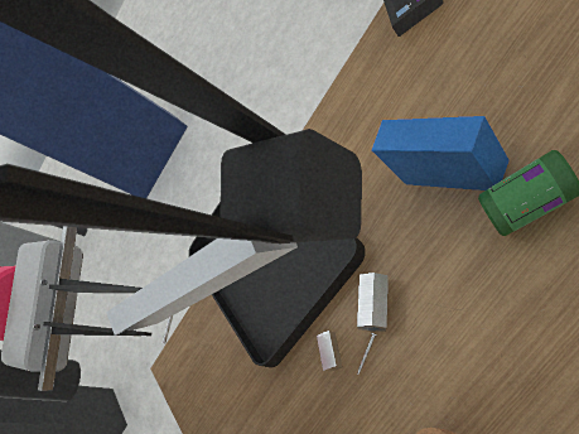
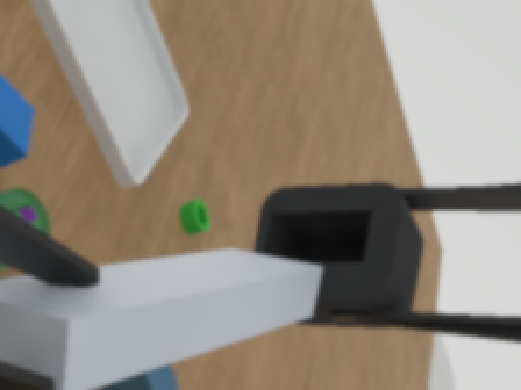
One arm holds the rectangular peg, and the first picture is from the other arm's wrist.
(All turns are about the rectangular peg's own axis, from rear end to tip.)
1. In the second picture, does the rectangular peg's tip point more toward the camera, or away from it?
away

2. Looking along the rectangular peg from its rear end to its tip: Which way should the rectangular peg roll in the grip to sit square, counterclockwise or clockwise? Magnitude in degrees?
counterclockwise, 19.3°
